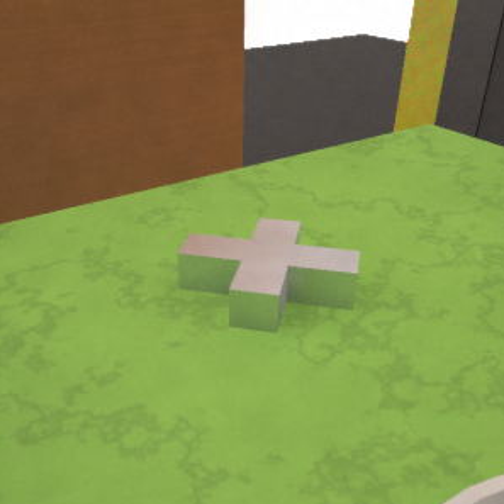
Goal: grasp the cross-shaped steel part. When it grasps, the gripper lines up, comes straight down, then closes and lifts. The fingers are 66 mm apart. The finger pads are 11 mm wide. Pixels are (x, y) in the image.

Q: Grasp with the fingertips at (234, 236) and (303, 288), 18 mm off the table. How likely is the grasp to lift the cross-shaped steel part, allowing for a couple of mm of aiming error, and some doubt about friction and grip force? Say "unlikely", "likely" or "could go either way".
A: likely
